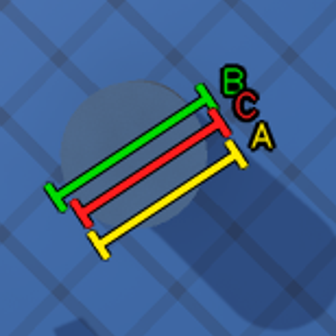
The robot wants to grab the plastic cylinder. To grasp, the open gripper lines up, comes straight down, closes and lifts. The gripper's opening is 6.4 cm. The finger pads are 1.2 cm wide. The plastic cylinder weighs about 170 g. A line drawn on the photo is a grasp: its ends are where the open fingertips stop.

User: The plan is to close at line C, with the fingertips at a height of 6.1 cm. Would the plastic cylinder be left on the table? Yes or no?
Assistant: No
